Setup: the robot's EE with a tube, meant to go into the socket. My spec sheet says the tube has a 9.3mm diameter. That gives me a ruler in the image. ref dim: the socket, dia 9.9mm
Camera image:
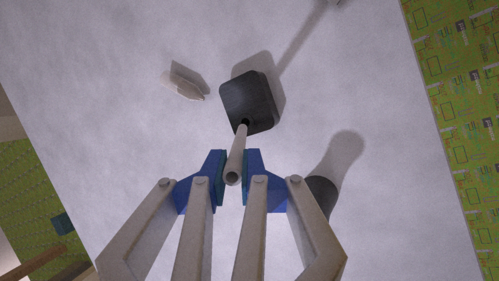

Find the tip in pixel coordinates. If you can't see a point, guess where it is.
(242, 128)

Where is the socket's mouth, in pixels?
(245, 122)

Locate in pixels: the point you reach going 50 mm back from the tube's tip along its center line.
(239, 142)

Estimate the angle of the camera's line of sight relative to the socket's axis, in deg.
25°

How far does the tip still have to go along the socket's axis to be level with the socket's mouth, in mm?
Can't tell exactly from this far: roughly 11 to 34 mm. A closer look would help.

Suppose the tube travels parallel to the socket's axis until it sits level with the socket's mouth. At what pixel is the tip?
(248, 125)

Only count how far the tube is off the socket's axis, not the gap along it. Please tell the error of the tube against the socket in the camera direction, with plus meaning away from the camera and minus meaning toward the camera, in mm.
-2.1 mm

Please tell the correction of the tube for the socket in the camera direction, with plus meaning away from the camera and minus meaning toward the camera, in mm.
+2.1 mm

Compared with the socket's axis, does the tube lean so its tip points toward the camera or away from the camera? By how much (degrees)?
away, 19°

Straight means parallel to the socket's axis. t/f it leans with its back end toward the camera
true

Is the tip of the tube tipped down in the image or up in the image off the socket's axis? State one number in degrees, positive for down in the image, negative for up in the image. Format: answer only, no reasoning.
-9

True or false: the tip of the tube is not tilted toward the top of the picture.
False
